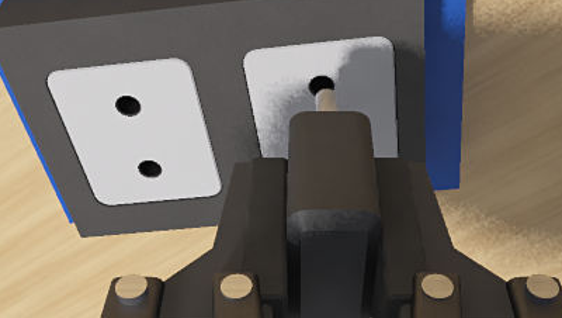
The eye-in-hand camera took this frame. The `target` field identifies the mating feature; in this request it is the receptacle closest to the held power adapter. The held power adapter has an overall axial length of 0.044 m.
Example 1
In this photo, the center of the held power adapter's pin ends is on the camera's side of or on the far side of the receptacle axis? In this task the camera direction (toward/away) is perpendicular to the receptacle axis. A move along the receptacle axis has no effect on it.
Camera's side
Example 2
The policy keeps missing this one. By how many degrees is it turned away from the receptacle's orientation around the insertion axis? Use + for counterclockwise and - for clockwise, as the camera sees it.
-7°
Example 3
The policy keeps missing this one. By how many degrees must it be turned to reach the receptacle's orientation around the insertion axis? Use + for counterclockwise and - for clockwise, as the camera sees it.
7°
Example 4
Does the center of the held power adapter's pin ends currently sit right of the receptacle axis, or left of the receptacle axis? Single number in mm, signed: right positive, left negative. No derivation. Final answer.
-0.2
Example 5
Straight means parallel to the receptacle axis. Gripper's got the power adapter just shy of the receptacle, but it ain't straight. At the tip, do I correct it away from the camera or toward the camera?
Away
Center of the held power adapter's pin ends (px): x=325, y=132
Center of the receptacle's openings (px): x=325, y=120
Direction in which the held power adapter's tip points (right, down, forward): [0.00, -0.69, 0.72]
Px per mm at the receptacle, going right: 4.3
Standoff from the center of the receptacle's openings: 12.1 mm
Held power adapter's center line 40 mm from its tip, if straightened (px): x=331, y=276
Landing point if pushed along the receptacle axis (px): x=323, y=99
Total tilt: 3°
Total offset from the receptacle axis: 6.0 mm
